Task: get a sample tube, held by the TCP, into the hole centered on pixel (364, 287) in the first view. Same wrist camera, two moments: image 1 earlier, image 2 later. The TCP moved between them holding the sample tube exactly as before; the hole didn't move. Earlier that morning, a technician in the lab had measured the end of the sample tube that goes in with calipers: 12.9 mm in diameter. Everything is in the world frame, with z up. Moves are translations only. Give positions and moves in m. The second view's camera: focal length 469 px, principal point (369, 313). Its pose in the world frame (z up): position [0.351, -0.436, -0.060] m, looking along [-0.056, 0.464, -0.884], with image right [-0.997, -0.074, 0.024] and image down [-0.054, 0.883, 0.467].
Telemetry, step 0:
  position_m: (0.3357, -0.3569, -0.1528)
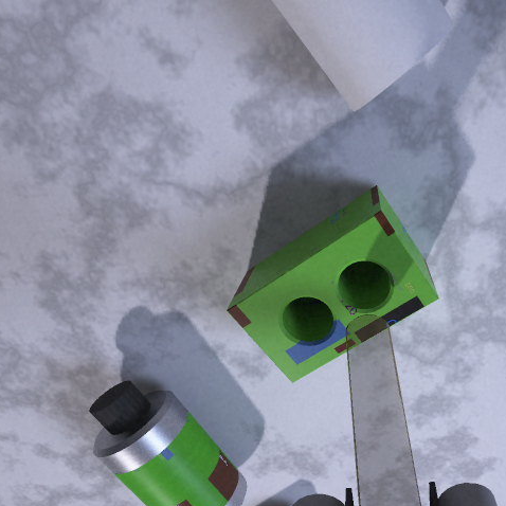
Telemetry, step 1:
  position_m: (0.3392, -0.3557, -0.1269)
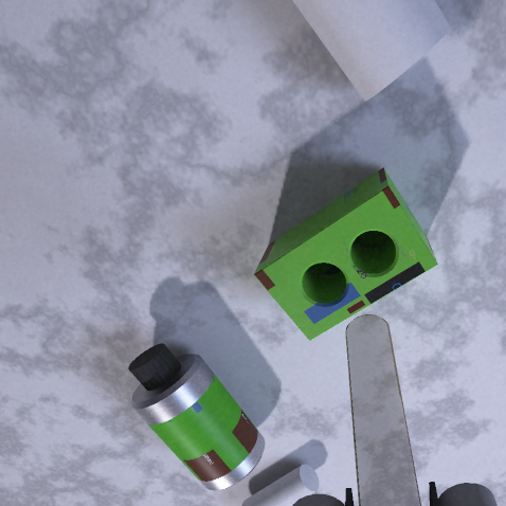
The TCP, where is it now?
(0.3392, -0.3557, -0.1269)

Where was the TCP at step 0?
(0.3357, -0.3569, -0.1528)
